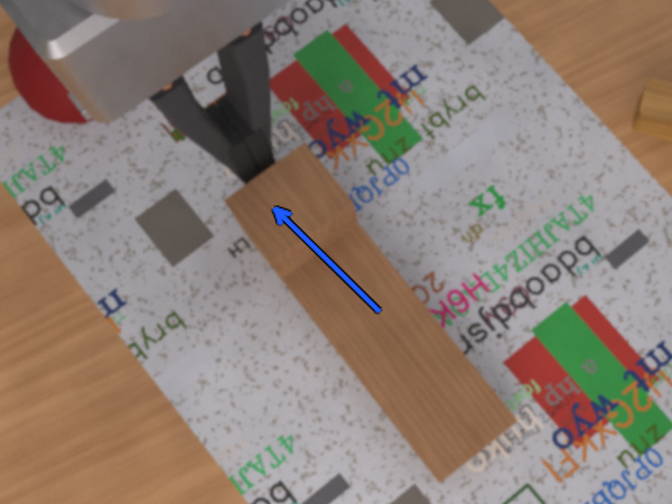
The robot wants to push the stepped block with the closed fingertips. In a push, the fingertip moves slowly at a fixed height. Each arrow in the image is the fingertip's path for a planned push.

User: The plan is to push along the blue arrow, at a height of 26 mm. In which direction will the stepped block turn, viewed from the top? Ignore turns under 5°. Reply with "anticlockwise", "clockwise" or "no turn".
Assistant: no turn
